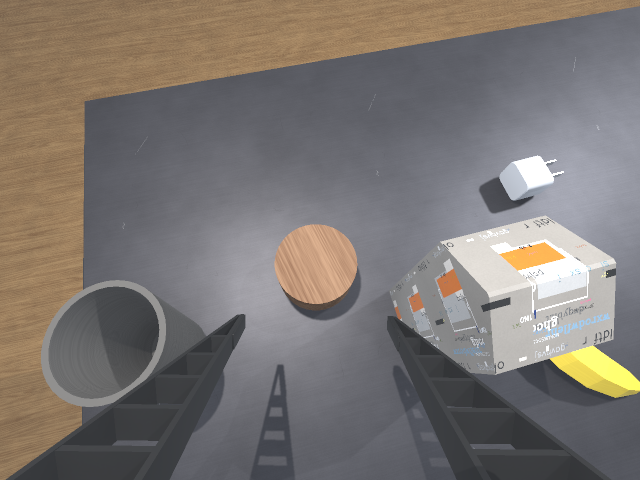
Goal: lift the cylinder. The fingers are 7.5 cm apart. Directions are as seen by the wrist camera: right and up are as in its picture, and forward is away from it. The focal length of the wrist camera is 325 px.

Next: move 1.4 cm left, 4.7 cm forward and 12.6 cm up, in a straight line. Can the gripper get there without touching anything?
Yes.

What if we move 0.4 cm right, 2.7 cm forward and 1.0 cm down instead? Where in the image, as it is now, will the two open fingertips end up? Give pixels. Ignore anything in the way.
[262, 326] and [385, 328]

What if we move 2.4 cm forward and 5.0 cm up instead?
[254, 228] and [378, 230]
